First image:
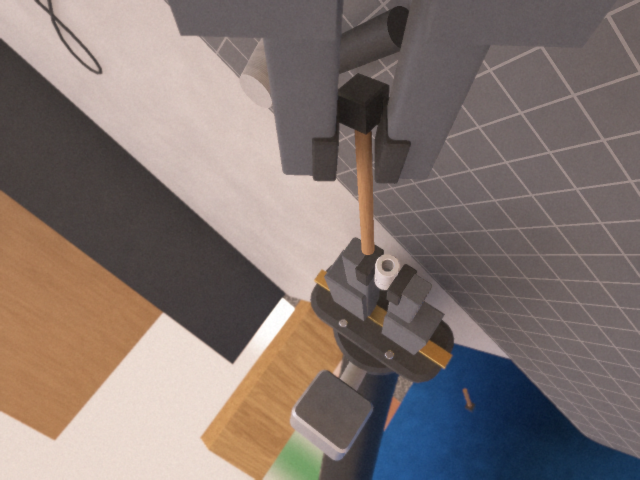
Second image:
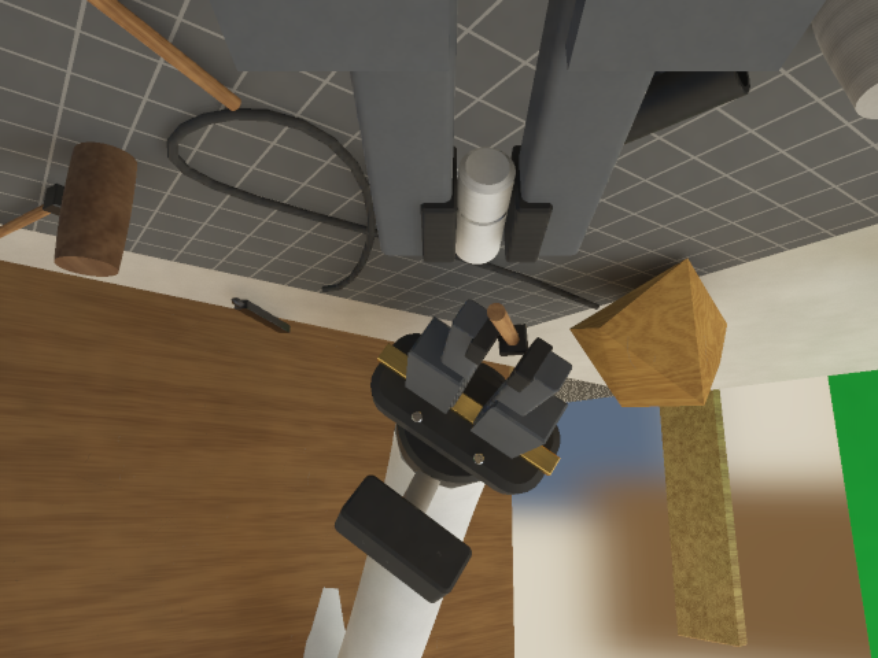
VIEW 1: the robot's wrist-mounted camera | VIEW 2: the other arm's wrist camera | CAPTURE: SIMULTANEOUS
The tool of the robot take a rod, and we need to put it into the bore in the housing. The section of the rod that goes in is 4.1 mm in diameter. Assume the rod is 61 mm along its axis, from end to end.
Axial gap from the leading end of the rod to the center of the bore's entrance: 21.7 mm
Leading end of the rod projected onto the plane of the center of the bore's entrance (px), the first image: (367, 266)
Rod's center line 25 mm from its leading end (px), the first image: (365, 198)
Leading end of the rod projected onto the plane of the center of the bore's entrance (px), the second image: (508, 265)
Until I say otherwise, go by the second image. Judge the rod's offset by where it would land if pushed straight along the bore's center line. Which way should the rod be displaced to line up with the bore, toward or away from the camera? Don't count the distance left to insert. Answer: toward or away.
away
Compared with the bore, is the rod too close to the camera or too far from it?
Too close
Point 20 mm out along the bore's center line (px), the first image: (390, 249)
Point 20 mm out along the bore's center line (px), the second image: (469, 289)
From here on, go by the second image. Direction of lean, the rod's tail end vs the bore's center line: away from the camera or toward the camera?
Away
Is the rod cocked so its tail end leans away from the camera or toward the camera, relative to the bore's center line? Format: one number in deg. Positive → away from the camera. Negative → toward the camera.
17
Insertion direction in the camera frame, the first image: [0.09, 0.31, 0.95]
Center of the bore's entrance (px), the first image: (387, 265)
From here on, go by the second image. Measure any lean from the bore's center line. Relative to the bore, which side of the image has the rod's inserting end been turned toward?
Left
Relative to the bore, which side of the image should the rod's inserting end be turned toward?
Right
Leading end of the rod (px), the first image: (368, 249)
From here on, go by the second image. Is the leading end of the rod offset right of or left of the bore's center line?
Right
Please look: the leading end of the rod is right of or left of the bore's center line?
Right
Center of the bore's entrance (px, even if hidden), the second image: (476, 244)
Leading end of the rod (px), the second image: (496, 311)
